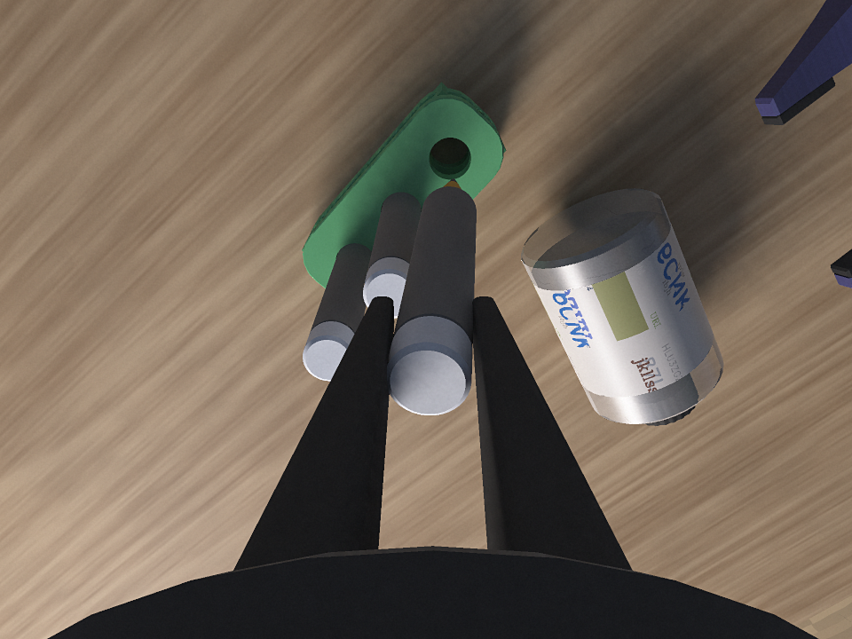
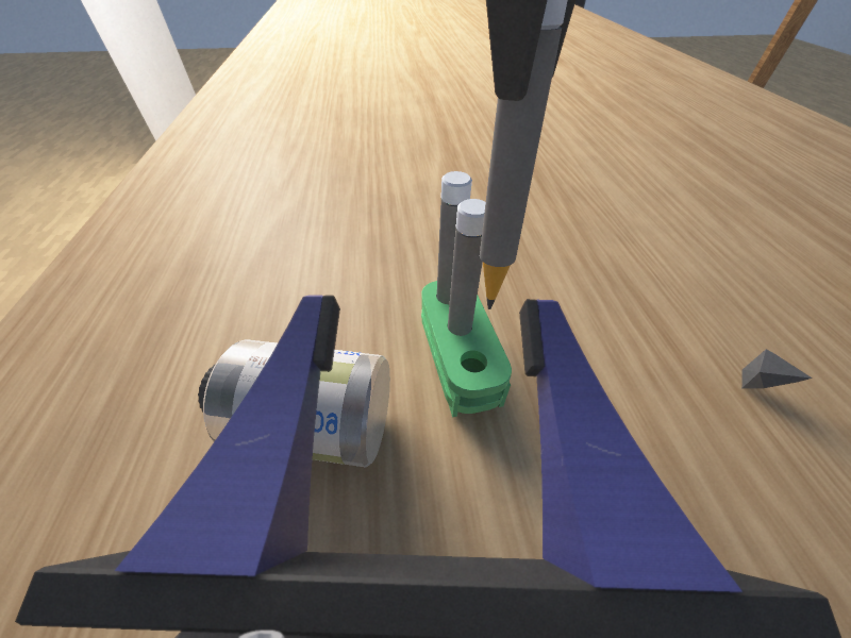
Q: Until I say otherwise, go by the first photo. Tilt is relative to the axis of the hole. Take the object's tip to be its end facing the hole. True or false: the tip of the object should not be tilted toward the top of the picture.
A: True

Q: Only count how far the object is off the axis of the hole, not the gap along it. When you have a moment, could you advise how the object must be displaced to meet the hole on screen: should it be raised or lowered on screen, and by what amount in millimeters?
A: Lowered, 2.8 mm

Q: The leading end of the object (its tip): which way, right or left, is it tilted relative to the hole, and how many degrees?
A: Right, 4°

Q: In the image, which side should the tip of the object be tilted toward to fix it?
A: Left
